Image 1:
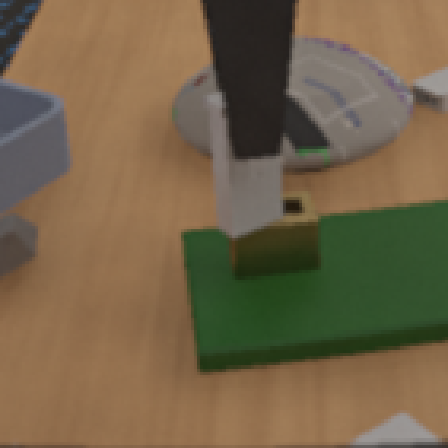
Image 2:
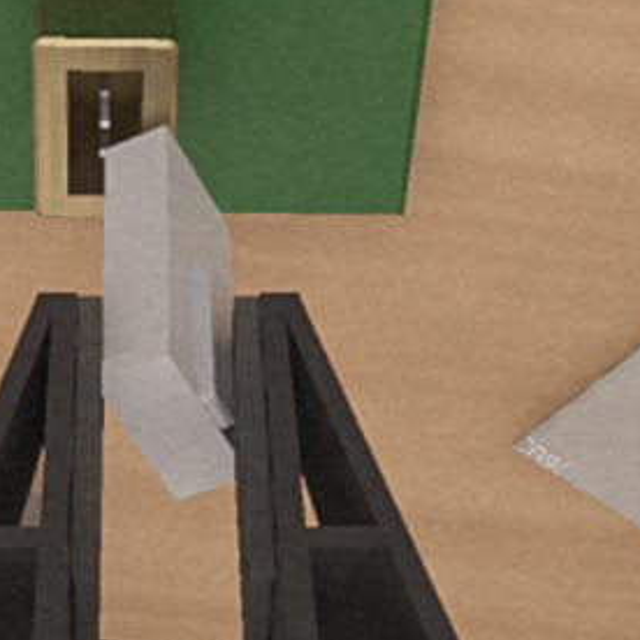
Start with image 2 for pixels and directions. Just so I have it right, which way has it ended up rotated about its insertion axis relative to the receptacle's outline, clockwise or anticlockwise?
Anticlockwise
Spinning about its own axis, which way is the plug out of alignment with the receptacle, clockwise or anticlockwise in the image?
It's out anticlockwise.
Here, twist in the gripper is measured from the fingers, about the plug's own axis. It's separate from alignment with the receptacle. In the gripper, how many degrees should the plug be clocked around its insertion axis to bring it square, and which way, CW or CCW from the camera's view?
27° CW
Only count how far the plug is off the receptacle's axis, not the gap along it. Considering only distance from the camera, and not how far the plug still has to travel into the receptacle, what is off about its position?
It is too far from the camera
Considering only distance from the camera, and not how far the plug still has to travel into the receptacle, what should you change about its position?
Move it closer to the camera
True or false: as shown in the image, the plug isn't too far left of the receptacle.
True
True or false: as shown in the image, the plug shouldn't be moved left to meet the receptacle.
False
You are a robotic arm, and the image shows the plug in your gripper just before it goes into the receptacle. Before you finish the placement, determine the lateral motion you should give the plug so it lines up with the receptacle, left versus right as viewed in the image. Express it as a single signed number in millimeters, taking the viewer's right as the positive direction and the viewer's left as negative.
-5.3 mm
